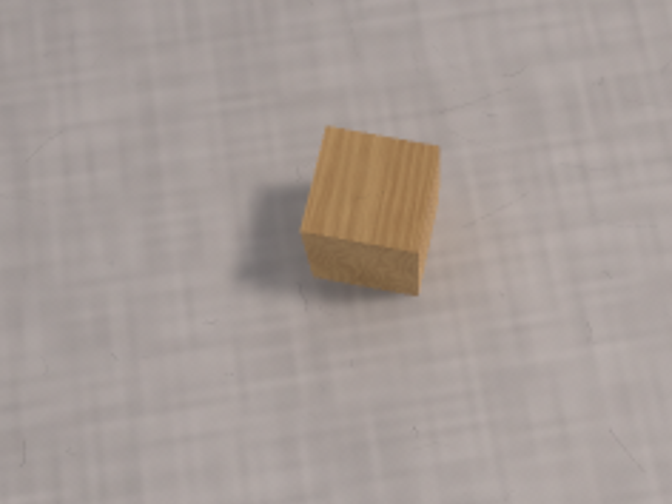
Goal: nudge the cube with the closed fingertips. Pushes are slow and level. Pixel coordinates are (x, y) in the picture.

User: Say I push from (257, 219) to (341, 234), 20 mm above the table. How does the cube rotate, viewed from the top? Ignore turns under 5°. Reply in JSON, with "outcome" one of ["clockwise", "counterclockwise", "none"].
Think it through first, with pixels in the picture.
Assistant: In the picture, it goes mostly right.
The center of mass is at (374, 214).
The push's line passes below the center of mass.
Pushing right, below the center of mass, turns it counterclockwise.
Answer: {"outcome": "counterclockwise"}
